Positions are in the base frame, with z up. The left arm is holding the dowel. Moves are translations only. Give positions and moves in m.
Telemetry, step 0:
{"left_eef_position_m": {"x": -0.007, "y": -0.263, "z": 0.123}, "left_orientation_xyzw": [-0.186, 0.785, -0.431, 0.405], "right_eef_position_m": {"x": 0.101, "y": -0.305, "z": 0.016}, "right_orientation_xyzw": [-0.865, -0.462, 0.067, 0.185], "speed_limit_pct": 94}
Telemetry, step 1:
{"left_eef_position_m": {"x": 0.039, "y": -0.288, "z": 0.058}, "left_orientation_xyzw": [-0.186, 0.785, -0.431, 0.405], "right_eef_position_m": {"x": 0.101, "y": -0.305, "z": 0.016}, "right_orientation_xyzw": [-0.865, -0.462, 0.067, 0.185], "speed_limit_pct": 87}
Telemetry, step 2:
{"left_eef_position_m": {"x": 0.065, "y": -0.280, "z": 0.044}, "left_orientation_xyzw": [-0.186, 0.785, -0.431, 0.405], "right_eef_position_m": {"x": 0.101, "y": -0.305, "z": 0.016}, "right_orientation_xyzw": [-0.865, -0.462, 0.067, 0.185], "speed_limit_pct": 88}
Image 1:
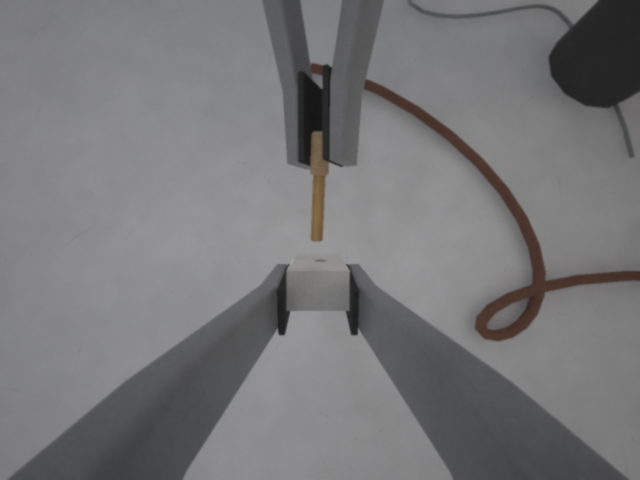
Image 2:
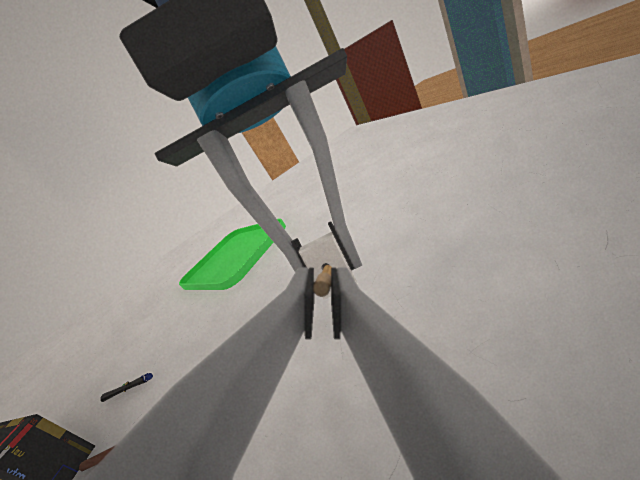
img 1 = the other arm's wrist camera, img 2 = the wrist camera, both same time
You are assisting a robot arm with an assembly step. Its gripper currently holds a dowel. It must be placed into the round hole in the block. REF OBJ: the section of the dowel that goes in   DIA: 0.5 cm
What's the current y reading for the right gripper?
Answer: -0.305
